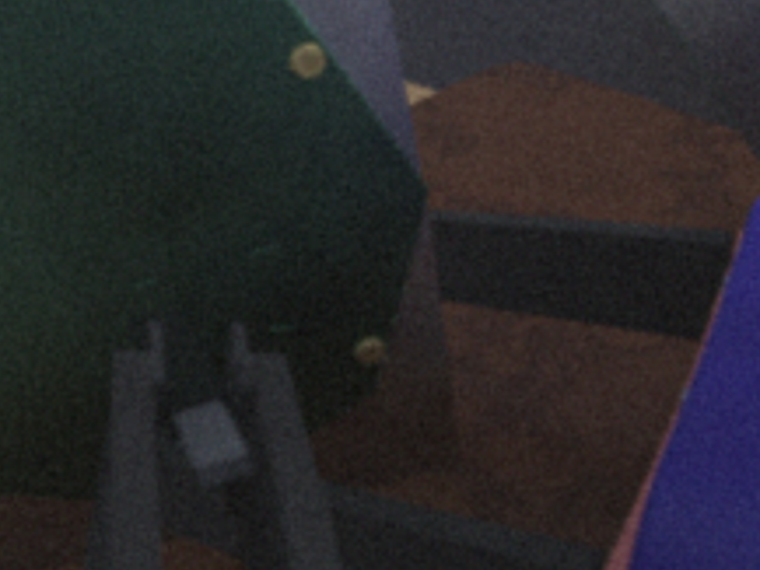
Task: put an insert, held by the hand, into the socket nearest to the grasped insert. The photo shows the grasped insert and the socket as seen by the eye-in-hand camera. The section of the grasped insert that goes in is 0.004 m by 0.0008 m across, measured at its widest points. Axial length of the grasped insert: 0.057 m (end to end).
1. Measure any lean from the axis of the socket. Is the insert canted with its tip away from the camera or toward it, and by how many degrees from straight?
Tip away from the camera, 11°
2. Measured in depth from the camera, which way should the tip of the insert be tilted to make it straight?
Toward the camera
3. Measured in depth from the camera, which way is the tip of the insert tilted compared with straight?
Away from the camera
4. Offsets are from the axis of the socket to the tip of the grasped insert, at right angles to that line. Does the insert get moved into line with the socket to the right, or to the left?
left
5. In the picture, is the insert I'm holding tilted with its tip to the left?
Yes
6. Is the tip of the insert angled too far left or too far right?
Too far left
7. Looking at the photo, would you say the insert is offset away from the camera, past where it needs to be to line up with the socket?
No
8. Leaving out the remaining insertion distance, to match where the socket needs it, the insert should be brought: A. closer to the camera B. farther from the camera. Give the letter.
B
